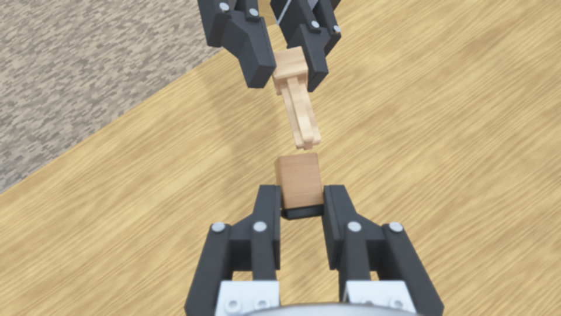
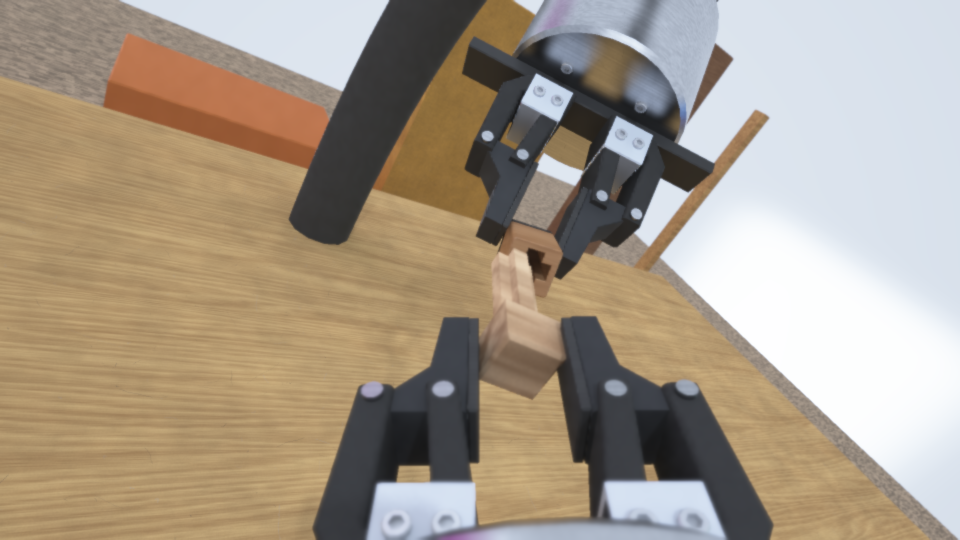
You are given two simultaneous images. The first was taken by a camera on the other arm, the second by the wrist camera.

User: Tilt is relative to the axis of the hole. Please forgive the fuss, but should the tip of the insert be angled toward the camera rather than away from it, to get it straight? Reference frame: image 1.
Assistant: No

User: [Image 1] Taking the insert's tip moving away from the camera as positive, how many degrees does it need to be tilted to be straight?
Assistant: 12°

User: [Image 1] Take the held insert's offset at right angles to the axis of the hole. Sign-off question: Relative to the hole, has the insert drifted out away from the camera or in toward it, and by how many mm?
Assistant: Out away from the camera, 0.9 mm

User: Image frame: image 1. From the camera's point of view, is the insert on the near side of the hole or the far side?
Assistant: The far side.

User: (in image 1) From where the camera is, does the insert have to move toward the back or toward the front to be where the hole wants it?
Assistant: front

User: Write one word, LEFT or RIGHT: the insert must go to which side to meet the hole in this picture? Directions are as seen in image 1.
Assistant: LEFT

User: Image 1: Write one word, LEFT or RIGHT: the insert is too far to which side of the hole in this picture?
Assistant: RIGHT

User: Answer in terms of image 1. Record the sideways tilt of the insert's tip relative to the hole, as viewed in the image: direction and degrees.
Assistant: Right, 7°

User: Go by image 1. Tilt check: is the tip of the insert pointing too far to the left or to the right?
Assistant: right

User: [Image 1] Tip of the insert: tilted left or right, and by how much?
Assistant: Right by 7°
